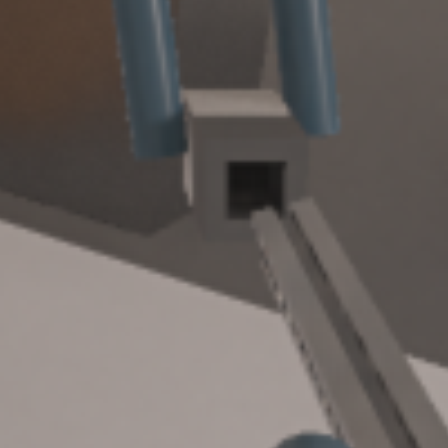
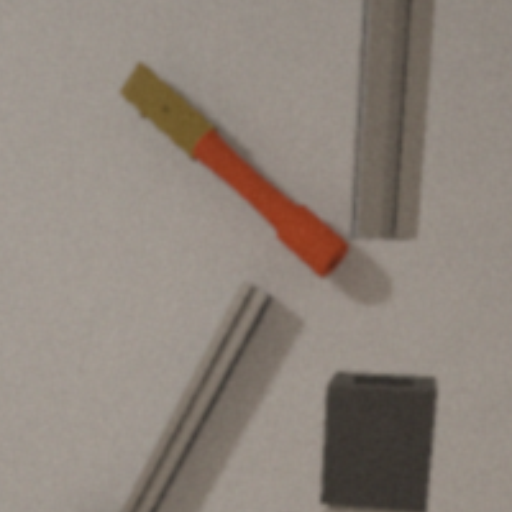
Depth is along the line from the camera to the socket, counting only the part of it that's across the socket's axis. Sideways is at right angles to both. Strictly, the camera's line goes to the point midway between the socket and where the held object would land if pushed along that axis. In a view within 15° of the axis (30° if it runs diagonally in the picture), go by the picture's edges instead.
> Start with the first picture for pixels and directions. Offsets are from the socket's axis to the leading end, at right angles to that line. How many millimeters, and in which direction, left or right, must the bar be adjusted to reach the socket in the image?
1 mm, left
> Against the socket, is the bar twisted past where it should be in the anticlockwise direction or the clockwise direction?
anticlockwise
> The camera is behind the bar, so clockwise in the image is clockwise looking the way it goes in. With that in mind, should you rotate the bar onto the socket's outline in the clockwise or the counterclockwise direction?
Rotate it in the clockwise direction.
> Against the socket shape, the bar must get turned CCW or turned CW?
CW
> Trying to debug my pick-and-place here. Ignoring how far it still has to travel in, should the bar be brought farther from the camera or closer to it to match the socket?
Closer
